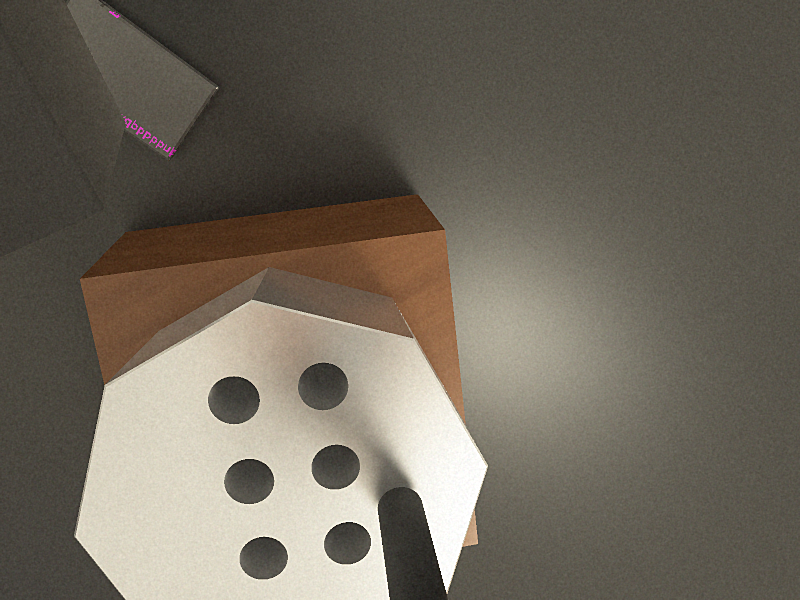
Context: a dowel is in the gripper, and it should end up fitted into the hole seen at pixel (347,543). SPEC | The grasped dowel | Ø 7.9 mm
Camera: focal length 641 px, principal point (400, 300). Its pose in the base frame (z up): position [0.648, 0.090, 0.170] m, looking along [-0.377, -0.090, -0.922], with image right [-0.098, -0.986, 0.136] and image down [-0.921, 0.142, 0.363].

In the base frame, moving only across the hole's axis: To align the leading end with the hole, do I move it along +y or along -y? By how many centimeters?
1.00 cm +y
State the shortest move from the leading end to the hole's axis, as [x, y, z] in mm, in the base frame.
[-6.4, 10.0, 1.1]
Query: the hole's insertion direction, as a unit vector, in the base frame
[-0.17, 0.00, -0.99]
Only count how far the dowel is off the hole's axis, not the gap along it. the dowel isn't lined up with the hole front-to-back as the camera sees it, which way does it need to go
back, away from the camera
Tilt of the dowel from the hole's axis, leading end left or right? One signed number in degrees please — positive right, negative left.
1
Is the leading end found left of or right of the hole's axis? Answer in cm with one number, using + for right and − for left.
1.00
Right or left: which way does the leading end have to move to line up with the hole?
left
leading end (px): (400, 507)
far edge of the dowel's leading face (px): (402, 527)
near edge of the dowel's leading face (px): (397, 487)
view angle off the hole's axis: 33 degrees
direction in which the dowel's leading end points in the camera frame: [-0.11, -0.22, 0.97]
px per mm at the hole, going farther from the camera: 5.1
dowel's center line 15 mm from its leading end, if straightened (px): (412, 559)
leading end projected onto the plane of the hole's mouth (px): (398, 501)
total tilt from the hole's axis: 1 degree
